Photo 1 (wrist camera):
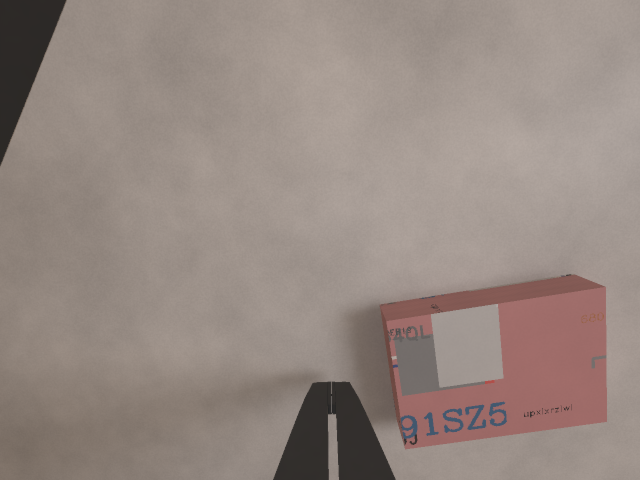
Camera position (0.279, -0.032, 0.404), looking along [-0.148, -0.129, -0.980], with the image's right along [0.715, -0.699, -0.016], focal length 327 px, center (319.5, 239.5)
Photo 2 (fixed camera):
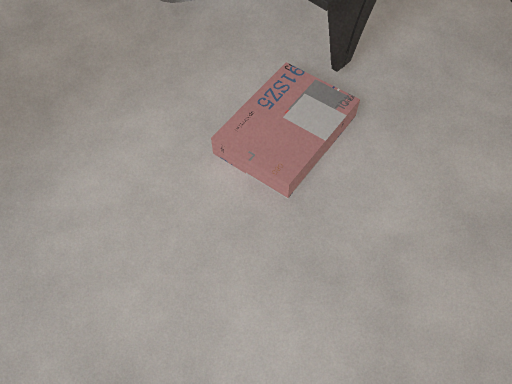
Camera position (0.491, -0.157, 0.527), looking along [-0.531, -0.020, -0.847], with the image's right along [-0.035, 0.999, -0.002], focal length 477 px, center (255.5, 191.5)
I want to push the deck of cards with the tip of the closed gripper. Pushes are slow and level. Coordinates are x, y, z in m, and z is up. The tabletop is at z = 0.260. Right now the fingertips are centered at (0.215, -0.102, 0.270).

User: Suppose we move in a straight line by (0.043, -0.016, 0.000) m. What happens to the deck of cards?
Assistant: It slides, and turns clockwise by about 10° (seen from above).

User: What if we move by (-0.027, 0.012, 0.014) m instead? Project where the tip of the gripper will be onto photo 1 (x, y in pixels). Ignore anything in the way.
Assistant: (267, 426)

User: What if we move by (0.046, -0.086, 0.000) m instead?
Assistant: (527, 444)

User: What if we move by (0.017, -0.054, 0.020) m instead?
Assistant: (453, 476)

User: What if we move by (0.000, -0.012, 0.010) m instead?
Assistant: (350, 418)
